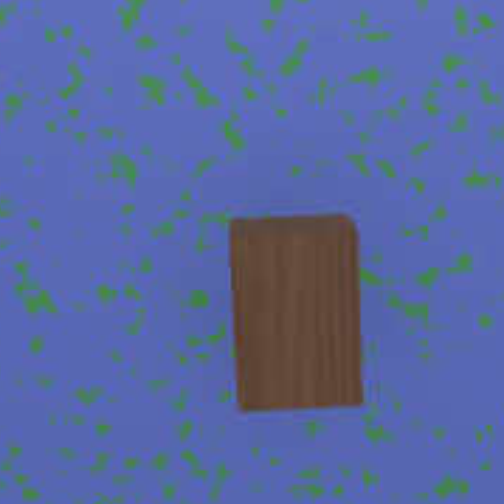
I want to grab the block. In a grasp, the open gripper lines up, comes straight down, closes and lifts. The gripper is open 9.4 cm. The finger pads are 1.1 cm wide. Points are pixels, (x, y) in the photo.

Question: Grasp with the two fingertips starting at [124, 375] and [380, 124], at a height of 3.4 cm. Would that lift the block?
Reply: No
